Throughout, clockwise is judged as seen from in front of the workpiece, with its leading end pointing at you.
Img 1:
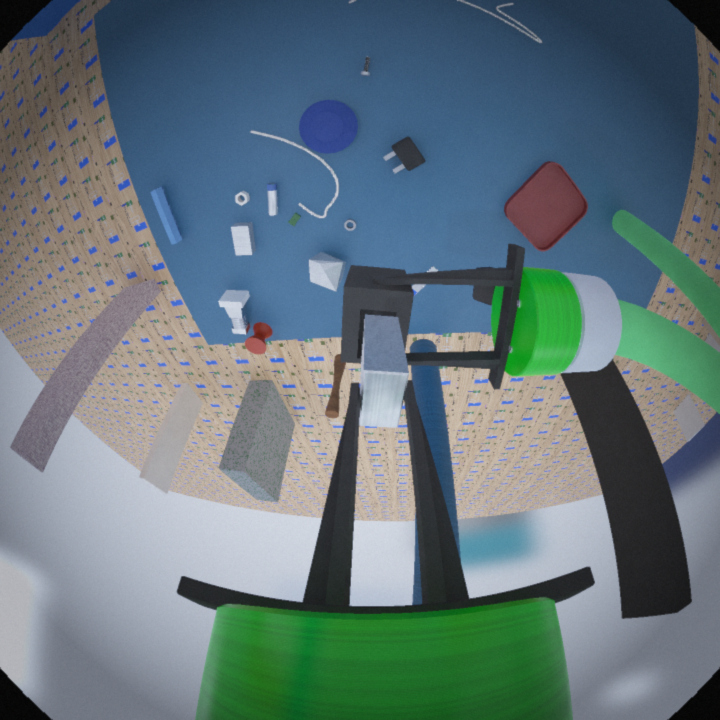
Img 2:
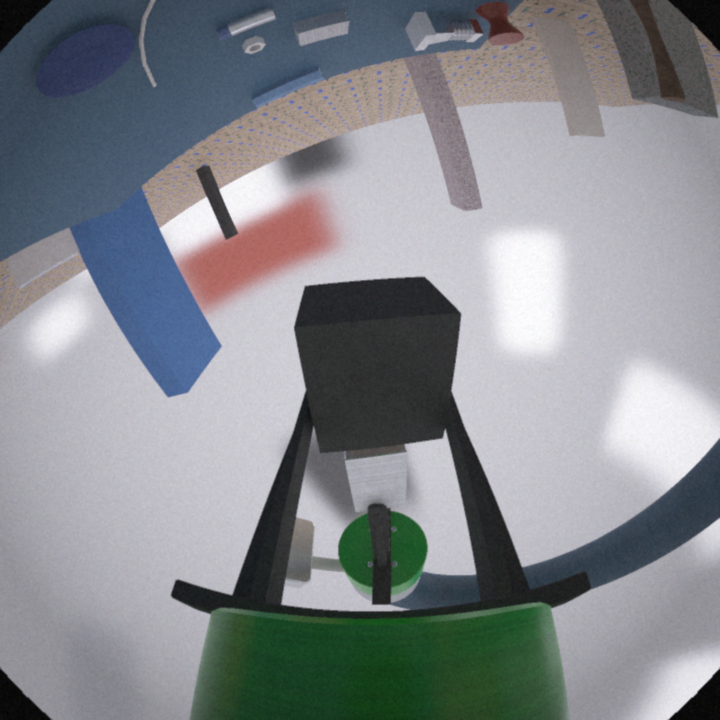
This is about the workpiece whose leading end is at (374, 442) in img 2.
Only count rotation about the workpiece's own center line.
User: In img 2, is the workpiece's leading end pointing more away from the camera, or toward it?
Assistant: Toward

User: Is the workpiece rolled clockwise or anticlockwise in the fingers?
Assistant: Anticlockwise
